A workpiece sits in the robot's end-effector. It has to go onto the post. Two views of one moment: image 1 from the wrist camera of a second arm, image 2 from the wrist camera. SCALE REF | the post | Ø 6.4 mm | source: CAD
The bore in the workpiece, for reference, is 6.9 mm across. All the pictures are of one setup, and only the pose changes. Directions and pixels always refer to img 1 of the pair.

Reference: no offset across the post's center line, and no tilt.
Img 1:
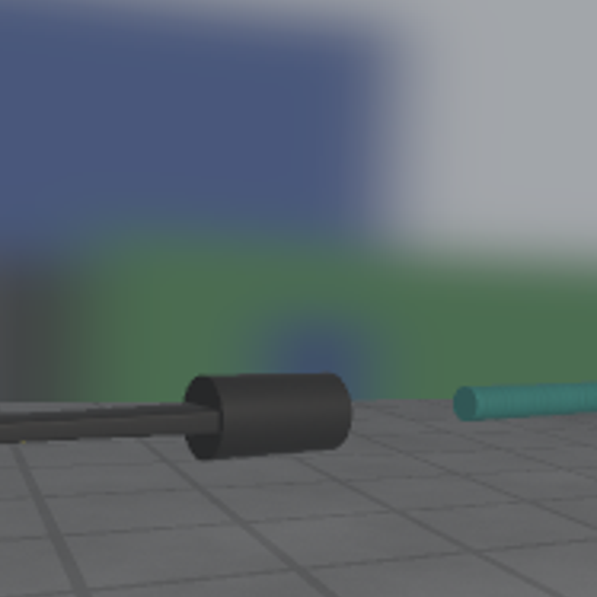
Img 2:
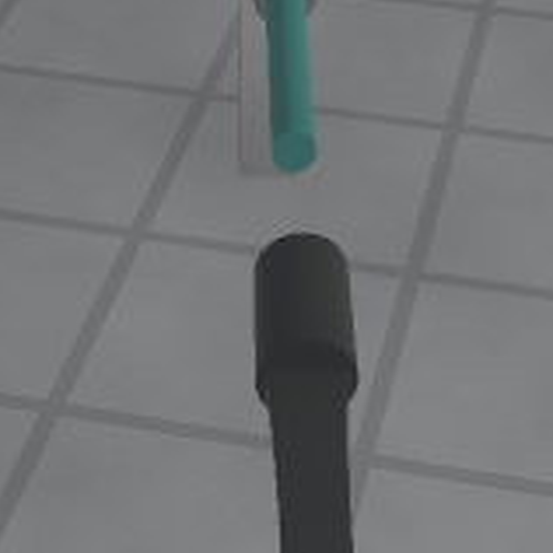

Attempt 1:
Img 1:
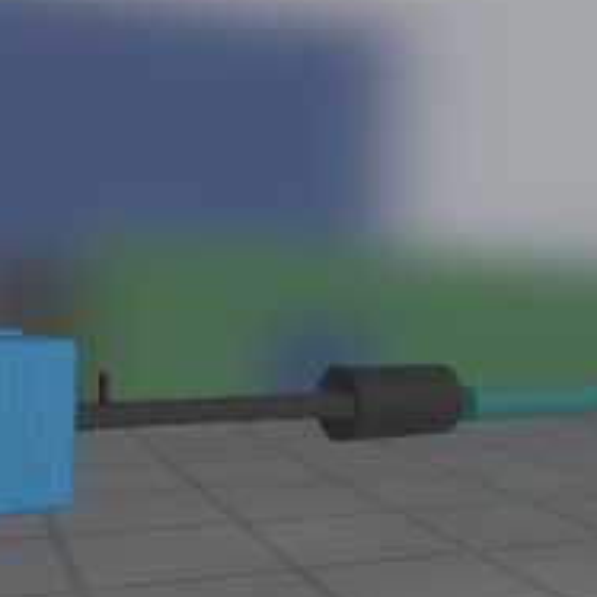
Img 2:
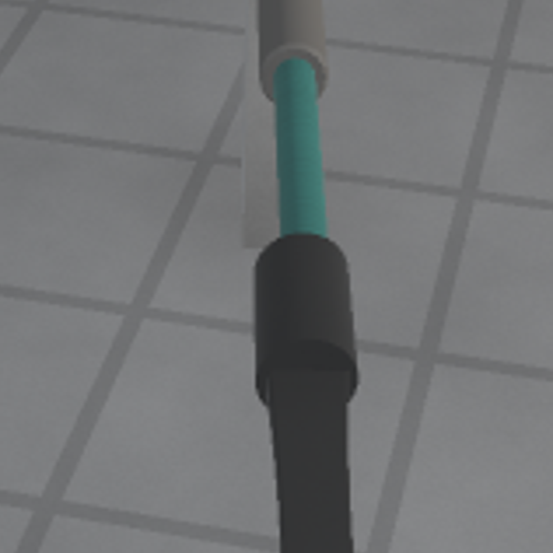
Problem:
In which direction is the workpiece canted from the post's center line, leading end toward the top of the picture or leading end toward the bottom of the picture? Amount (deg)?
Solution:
0°
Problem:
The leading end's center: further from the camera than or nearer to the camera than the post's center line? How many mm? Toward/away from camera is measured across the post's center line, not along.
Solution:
further, 0.6 mm
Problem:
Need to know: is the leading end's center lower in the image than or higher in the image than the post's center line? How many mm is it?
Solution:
higher, 1.1 mm
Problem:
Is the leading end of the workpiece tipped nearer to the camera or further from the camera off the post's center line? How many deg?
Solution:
0°
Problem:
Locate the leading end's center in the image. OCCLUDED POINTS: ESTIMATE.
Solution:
(441, 398)
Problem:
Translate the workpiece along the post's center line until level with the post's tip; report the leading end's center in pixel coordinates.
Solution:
(462, 397)
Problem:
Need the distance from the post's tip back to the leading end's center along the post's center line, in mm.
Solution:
5.1 mm

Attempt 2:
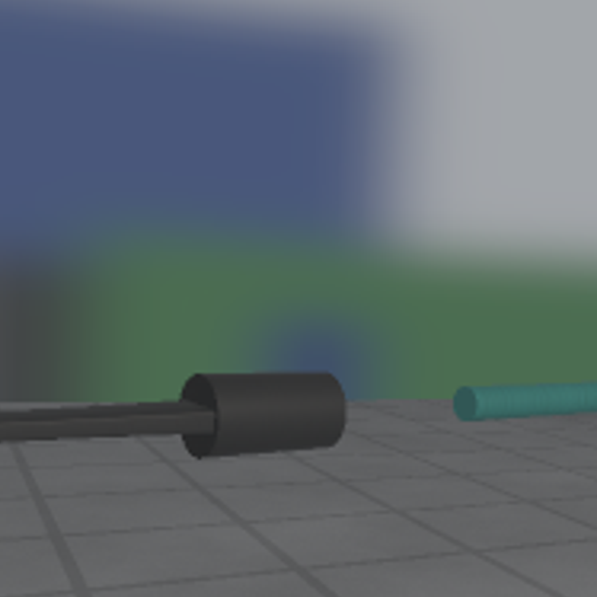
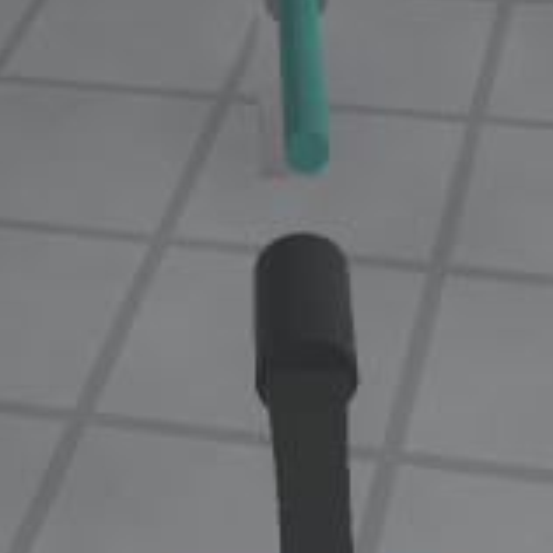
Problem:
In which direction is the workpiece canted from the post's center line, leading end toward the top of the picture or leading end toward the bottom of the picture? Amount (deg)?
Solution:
0°
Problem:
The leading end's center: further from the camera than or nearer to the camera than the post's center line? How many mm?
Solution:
further, 1.8 mm
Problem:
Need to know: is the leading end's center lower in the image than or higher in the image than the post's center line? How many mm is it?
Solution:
higher, 0.3 mm
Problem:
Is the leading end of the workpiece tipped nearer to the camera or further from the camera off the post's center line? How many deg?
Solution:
0°
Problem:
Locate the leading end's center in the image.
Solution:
(325, 409)
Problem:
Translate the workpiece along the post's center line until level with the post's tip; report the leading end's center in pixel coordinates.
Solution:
(457, 403)
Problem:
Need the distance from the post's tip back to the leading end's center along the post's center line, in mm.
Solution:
28.6 mm

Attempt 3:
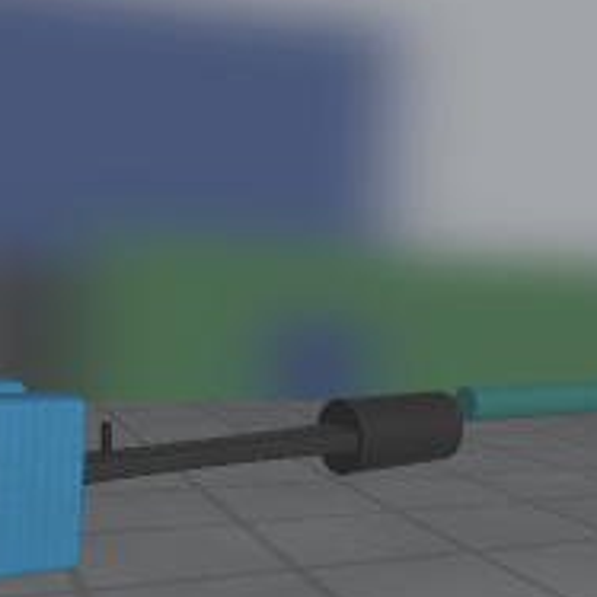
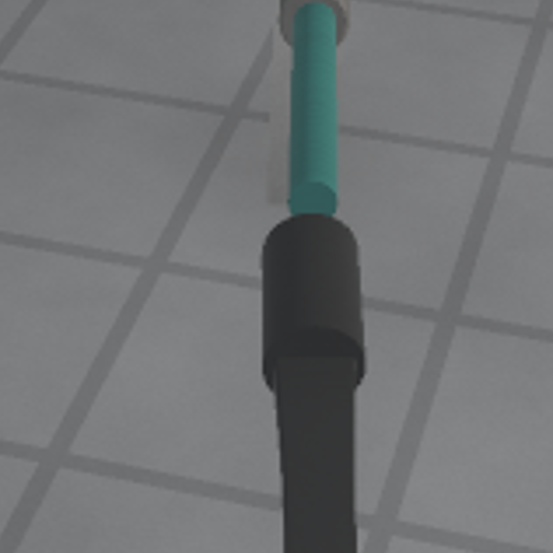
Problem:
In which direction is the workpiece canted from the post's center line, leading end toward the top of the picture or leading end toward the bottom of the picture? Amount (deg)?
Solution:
up, 2°
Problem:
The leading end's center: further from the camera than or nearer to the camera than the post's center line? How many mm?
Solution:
further, 0.7 mm
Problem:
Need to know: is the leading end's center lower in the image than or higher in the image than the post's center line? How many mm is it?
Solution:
lower, 3.4 mm
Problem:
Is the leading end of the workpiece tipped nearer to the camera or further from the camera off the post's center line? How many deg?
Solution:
further, 1°
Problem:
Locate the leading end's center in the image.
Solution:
(440, 425)
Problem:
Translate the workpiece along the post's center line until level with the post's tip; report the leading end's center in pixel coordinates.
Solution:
(463, 423)
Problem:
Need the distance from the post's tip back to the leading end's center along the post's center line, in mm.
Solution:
5.5 mm
